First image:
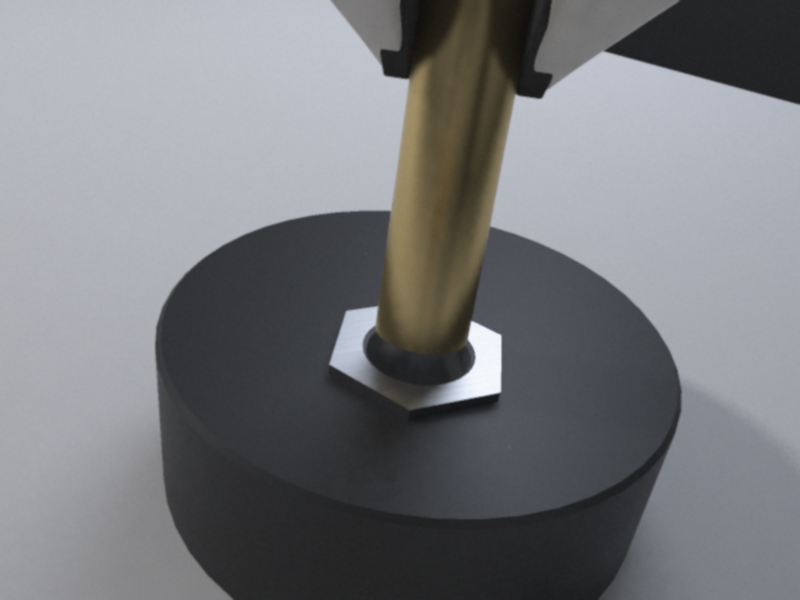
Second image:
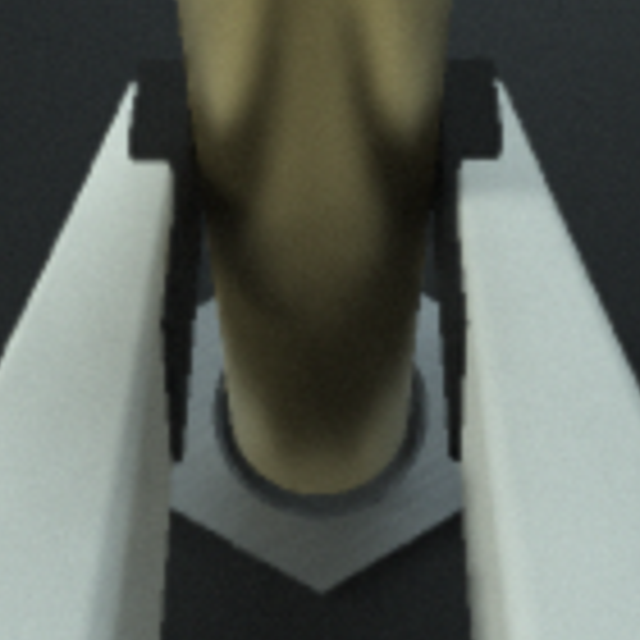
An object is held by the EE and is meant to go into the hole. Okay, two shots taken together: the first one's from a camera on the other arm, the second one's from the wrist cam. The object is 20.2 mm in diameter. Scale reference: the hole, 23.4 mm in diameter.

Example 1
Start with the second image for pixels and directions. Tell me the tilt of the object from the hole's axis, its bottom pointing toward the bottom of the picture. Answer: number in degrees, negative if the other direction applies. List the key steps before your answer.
Bottom at [319, 408]
50 mm back along its center line: [317, 216]
If it were straight, that would be at [313, 287]
The difference has a component of 72.4 px toward the top of the picture
At about 10.63 px/mm, that's 72.4 / 10.63 = 6.8 mm
Its back end leans asin(6.8 / 50) = 8° that way, so its bottom points toward the bottom of the picture
Final answer: 8
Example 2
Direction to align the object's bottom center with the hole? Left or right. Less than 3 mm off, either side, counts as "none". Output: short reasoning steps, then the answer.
Bottom at [319, 408], hole at [320, 410]
Gap along the axis ≈ 5.6 mm
Pushed straight in, it lands at [320, 419]
Its miss has a component of 0.4 px left
Scale that way ≈ 8.58 px/mm
Offset = 0.4 / 8.58 = 0.0 mm
Final answer: none
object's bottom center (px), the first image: [421, 331]
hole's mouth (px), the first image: [419, 349]
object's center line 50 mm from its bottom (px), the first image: [460, 97]
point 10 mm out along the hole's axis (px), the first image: [425, 311]
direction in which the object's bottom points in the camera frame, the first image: [-0.13, 0.90, 0.42]
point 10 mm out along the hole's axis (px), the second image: [319, 391]
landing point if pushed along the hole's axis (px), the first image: [418, 351]
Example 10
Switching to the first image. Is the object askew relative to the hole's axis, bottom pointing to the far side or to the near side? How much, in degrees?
near side, 8 degrees
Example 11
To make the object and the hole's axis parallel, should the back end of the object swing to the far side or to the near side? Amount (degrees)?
near side, 8 degrees
